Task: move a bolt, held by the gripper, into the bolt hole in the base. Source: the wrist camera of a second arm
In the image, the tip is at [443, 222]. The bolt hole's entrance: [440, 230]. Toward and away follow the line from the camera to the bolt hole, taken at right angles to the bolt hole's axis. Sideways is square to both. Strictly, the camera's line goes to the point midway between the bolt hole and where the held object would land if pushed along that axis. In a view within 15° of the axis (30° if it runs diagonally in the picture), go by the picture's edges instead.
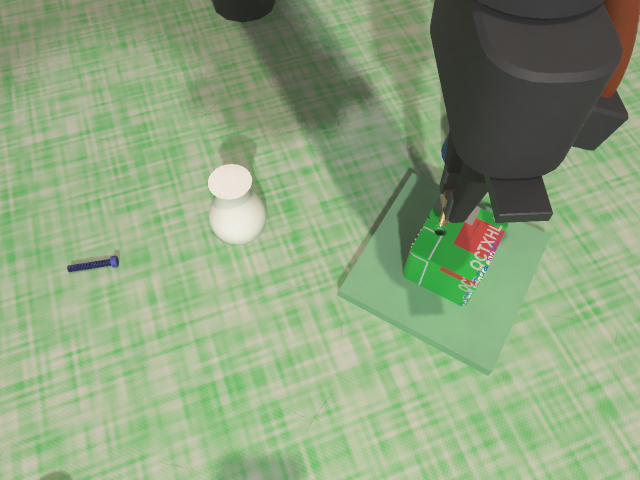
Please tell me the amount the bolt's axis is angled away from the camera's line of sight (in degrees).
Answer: 35
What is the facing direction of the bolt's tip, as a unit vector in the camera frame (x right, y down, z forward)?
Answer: [-0.01, 0.51, 0.86]
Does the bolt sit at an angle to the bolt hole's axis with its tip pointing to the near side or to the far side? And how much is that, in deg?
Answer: Can't tell exactly from this view: probably between 19° to the near side and 24° to the far side. A closer look or another angle would help.
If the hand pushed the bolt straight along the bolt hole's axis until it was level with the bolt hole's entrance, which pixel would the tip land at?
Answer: [440, 230]
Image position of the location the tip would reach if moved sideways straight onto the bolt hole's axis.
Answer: [443, 222]
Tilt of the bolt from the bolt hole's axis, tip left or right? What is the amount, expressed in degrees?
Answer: Can't tell exactly from this view: somewhere between 6° left and 35° right. A closer look or another angle would help.
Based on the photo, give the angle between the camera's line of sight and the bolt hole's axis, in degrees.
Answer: 34
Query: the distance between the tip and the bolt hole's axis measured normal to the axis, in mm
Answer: 0
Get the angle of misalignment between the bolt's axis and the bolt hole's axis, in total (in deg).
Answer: 0
